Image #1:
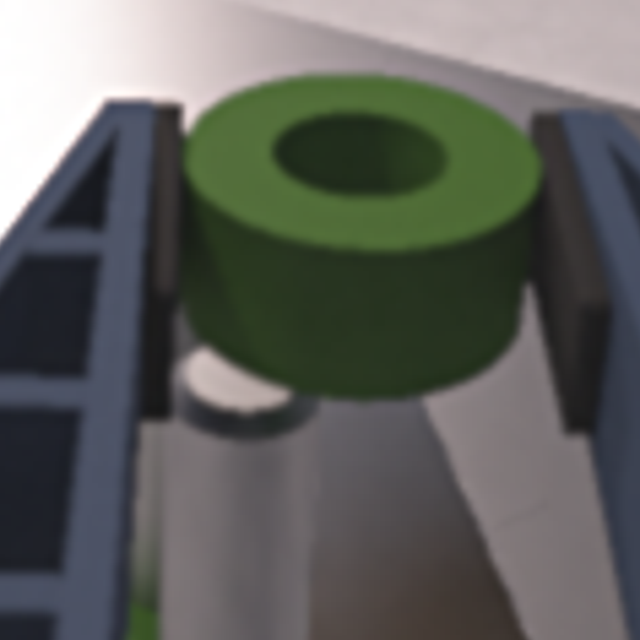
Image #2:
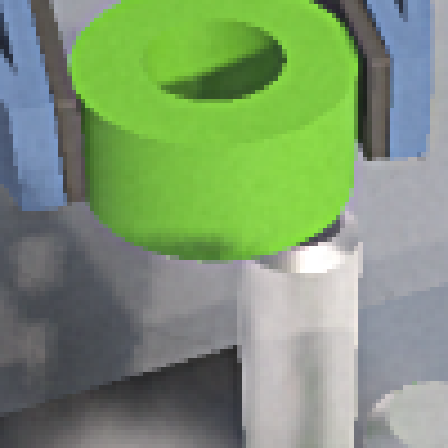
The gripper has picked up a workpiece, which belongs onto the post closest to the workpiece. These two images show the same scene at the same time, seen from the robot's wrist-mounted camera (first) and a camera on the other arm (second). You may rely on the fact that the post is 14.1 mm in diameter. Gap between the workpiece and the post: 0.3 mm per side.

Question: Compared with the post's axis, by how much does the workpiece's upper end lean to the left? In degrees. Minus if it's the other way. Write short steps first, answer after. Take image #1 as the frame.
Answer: Bottom at (349, 302)
10 mm back along its center line: (356, 203)
If it were straight, that would be at (356, 203)
The difference has a component of 0.0 px to the left
At about 11.91 px/mm, that's 0.0 / 11.91 = 0.0 mm
Its upper end leans asin(0.0 / 10) = 0° that way
Answer: 0

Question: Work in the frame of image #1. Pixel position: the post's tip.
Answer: (243, 374)

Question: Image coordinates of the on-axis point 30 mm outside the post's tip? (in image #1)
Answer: (254, 73)

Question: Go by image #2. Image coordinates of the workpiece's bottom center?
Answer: (218, 175)

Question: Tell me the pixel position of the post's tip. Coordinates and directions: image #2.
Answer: (298, 219)

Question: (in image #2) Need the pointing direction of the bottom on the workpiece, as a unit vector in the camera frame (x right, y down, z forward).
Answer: [-0.02, 0.68, 0.73]

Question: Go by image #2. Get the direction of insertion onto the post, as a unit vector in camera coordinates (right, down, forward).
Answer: [-0.02, 0.68, 0.73]

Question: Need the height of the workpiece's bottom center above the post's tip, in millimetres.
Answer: 7.8

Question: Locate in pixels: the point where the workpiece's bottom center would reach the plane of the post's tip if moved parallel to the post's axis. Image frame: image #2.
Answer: (221, 232)

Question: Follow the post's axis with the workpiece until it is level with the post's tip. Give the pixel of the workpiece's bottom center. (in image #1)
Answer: (345, 376)

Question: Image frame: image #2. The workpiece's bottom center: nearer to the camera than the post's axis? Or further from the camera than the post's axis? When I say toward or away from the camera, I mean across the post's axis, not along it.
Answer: Nearer
